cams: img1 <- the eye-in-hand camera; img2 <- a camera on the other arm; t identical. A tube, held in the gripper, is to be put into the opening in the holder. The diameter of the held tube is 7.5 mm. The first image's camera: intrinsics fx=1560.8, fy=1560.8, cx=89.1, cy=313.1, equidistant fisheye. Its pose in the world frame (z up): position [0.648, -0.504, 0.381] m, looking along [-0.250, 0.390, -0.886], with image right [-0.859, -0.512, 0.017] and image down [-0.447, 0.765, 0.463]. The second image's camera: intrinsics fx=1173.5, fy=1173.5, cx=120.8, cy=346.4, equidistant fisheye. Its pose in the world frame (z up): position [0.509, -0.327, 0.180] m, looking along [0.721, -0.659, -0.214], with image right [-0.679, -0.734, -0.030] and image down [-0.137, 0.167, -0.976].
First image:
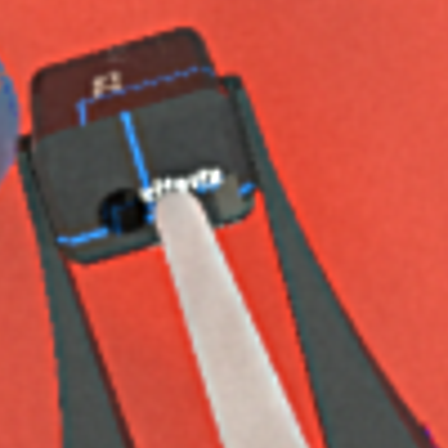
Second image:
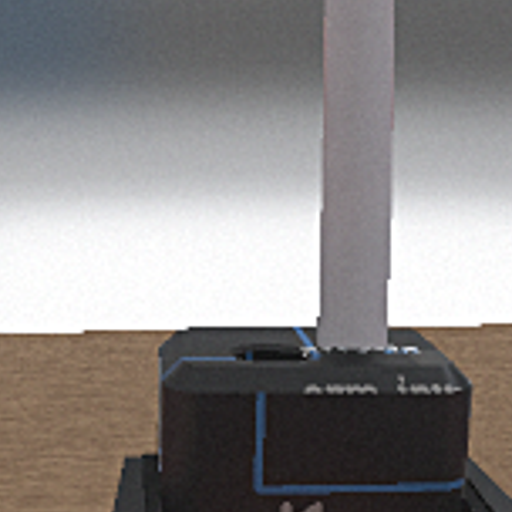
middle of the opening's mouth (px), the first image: [124, 214]
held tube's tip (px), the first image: [177, 213]
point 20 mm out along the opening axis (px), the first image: [133, 267]
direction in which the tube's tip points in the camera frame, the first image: [-0.03, -0.28, 0.96]
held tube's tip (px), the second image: [351, 347]
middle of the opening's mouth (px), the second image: [271, 352]
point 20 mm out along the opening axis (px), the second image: [275, 164]
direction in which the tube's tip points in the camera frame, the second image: [-0.04, 1.00, 0.03]
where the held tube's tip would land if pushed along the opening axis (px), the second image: [351, 356]
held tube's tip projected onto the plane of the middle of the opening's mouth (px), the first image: [177, 210]
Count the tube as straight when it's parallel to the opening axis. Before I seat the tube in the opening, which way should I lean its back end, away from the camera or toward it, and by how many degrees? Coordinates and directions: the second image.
Toward the camera, by 11.0 degrees.
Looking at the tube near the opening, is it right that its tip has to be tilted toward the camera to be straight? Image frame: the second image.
No
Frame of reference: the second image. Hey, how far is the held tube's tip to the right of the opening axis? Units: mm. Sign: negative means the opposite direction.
8.6
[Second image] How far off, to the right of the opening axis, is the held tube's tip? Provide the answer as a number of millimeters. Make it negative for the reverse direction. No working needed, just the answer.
8.6
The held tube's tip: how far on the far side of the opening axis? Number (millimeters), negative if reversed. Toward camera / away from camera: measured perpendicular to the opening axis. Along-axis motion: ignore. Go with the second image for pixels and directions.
-0.5
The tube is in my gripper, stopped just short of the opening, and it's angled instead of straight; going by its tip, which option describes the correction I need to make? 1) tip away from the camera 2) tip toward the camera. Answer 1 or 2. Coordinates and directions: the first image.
2
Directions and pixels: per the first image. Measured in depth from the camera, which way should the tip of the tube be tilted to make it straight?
Toward the camera
